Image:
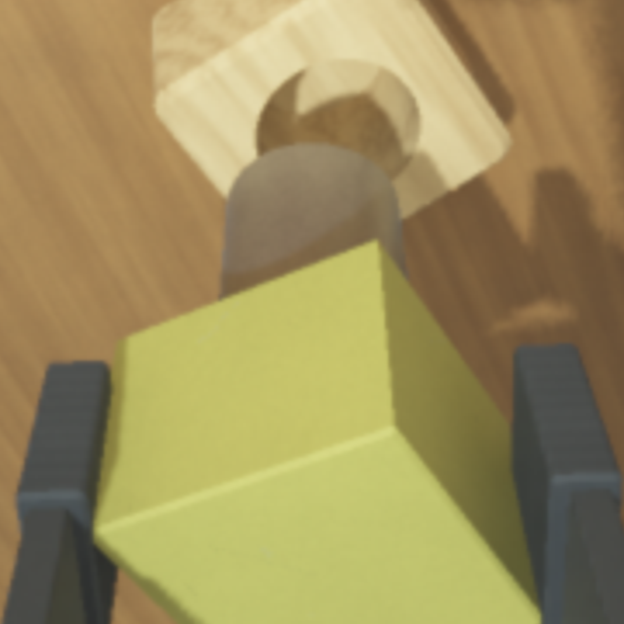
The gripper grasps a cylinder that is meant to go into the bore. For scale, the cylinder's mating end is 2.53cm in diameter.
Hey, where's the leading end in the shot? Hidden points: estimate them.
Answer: (312, 202)

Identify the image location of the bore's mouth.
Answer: (338, 133)

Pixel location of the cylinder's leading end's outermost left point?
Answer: (238, 213)

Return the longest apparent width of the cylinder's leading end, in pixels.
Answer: 151 px

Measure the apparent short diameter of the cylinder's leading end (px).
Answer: 113 px

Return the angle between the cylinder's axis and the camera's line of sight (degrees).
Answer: 45.5°

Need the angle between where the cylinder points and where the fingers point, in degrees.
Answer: 7.3°

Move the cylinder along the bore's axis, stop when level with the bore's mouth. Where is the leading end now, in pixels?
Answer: (304, 171)

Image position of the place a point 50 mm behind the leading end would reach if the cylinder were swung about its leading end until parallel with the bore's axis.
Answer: (388, 519)

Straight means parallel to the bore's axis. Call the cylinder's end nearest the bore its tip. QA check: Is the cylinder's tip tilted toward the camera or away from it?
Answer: The tip is tilted 5.3° toward the camera.

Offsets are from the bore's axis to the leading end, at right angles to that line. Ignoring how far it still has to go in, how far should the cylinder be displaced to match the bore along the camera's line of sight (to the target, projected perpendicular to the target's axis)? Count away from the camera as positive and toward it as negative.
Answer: -5.1 mm

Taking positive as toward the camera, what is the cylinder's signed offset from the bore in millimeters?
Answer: -5.1 mm
